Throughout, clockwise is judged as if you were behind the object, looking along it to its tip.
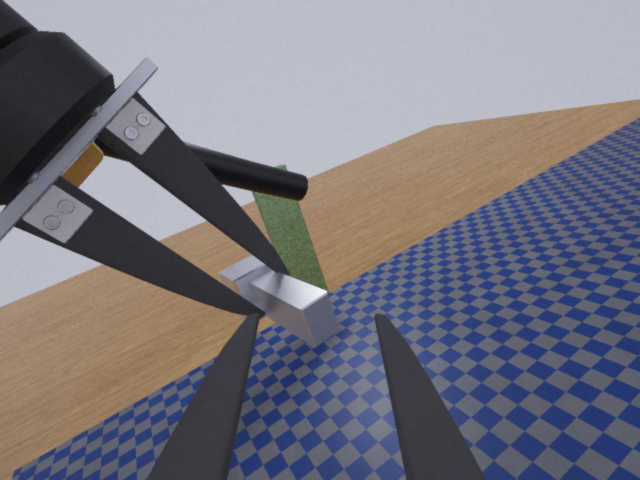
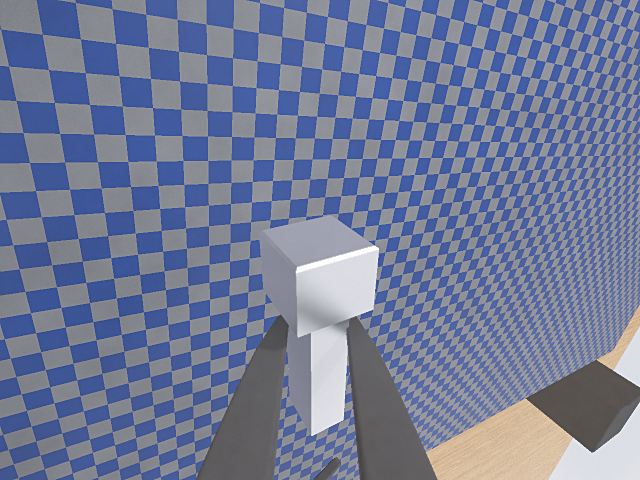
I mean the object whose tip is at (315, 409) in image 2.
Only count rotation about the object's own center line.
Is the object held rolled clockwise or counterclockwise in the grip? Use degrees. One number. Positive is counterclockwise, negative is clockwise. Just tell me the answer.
29
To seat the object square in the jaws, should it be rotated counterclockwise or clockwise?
Clockwise
